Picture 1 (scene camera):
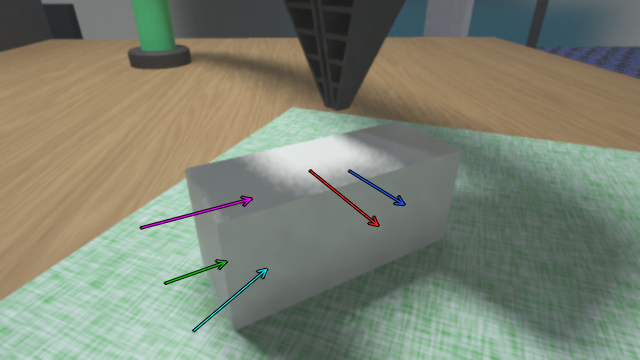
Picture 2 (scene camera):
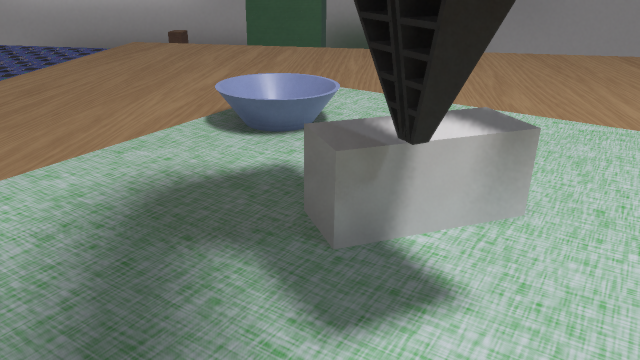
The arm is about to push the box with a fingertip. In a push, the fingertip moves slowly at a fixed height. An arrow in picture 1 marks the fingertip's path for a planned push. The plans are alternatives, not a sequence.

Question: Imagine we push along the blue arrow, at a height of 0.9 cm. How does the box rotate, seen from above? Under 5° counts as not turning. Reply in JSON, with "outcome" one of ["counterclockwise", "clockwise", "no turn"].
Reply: {"outcome": "clockwise"}

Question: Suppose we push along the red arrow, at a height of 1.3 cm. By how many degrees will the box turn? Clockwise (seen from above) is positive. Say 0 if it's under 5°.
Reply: 44
